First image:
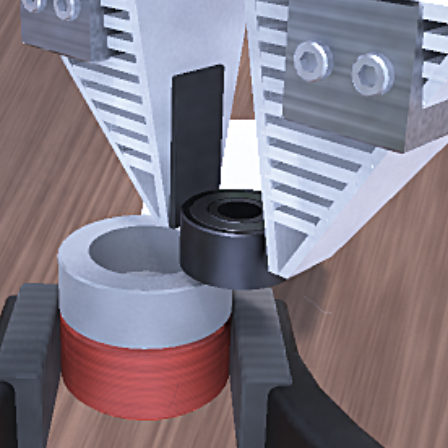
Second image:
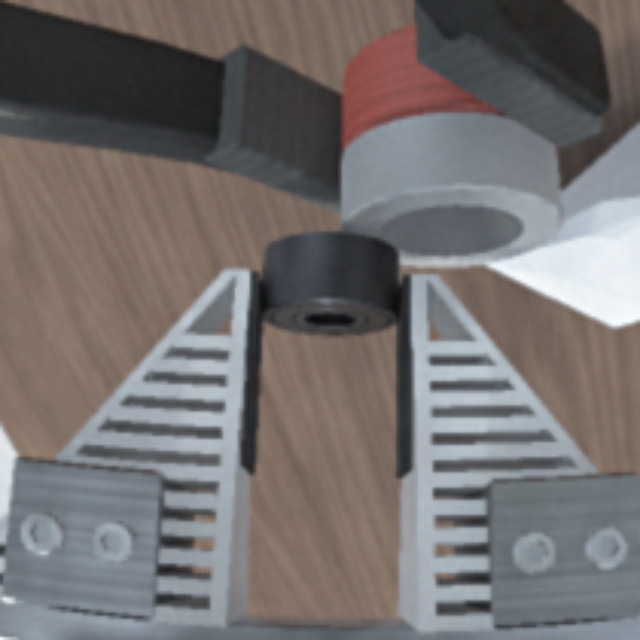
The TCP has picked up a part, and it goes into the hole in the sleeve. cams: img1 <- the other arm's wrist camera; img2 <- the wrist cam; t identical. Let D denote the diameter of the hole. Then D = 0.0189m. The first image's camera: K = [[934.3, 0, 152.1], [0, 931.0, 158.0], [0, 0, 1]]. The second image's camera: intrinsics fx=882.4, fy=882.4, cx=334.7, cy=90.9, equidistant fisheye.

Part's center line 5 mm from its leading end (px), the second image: [330, 291]
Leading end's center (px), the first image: [237, 262]
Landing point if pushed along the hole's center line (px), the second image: [331, 243]
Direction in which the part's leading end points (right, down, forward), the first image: [-0.01, 0.94, 0.35]
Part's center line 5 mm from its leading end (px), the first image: [238, 233]
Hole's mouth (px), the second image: [451, 232]
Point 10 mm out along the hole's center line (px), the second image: [454, 306]

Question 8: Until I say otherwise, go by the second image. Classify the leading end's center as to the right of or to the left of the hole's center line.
Left

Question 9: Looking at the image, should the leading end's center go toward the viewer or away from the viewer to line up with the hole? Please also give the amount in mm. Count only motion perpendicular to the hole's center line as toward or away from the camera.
Toward, 3.8 mm

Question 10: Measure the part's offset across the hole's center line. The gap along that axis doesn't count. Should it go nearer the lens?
Yes
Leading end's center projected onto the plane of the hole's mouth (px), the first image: [236, 271]
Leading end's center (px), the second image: [331, 255]
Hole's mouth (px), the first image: [146, 249]
